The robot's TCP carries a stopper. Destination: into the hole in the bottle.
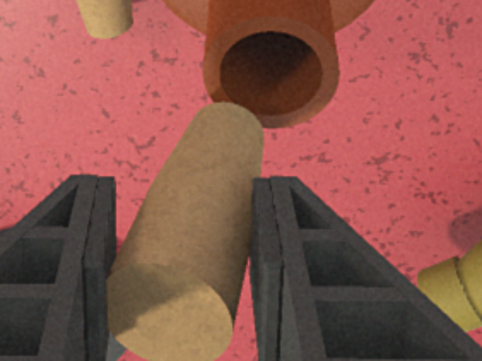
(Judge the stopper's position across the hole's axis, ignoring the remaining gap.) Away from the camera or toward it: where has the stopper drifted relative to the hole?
Away from it

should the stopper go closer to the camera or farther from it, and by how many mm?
closer to the camera, 8.3 mm

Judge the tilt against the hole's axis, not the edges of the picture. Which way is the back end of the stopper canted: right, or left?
It's canted left.

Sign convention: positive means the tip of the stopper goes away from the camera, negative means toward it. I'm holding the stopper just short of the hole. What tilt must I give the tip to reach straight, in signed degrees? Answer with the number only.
-3
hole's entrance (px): (270, 74)
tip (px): (227, 133)
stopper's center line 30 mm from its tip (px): (175, 284)
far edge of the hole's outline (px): (269, 115)
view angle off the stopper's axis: 38 deg
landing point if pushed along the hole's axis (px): (228, 119)
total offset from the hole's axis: 10.4 mm
